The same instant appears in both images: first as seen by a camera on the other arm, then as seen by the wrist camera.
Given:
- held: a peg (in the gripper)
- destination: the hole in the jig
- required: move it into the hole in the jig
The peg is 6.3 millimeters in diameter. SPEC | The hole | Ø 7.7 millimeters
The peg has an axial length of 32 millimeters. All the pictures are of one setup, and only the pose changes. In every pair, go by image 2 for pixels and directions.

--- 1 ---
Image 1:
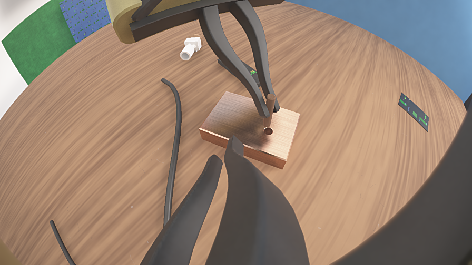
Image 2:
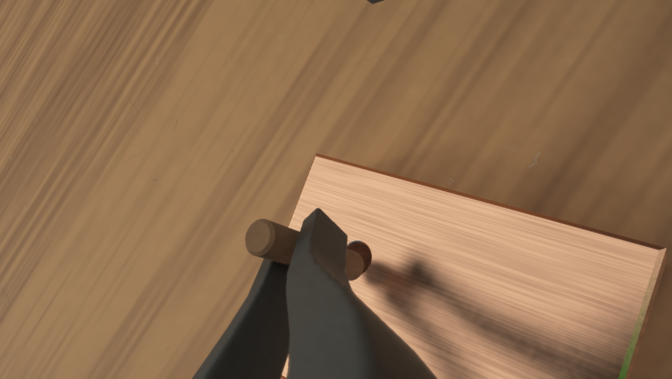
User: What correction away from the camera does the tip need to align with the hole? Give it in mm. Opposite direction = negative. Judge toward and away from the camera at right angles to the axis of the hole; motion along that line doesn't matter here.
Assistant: 3

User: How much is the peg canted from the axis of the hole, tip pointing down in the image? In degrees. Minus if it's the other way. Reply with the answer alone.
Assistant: 0

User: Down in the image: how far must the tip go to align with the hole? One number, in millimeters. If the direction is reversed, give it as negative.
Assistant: -2

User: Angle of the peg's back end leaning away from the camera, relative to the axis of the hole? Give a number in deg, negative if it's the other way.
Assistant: 0

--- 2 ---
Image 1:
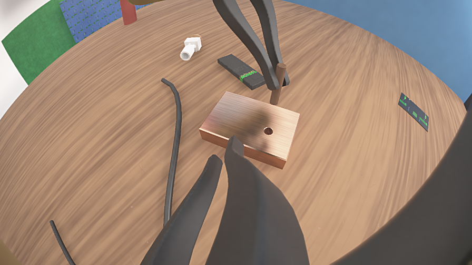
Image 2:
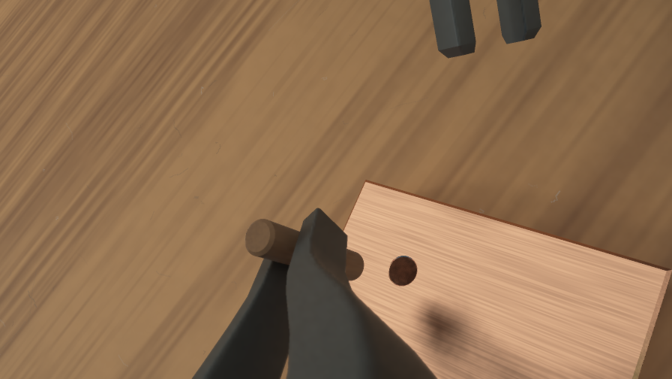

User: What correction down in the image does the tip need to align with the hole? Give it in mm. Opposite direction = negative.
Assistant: -6

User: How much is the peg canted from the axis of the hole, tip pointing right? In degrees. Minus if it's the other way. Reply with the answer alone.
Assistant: 4

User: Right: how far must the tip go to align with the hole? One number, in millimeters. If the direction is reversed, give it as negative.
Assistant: 2

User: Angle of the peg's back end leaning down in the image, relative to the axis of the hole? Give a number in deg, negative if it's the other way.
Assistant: 5

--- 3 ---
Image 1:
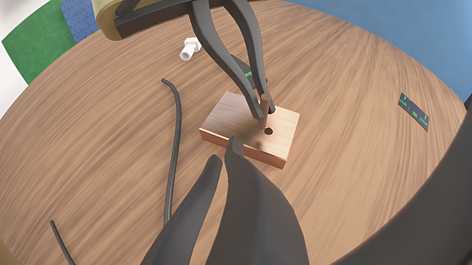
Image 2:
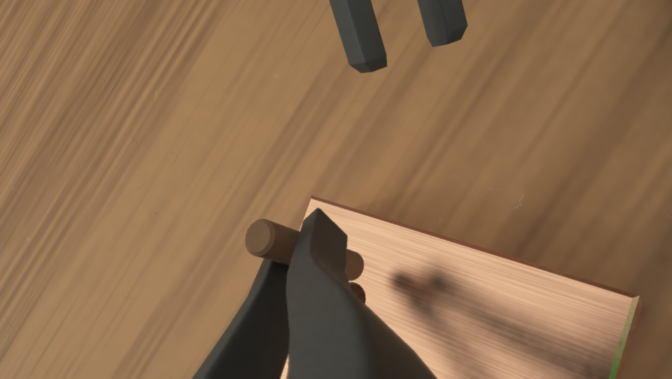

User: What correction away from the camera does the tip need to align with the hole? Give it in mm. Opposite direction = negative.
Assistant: 5

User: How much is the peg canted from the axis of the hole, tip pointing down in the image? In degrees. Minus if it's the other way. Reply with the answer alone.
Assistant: 0

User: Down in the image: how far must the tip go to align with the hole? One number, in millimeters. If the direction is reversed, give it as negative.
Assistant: 7

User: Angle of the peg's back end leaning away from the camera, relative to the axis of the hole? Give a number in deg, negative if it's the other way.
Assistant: 0
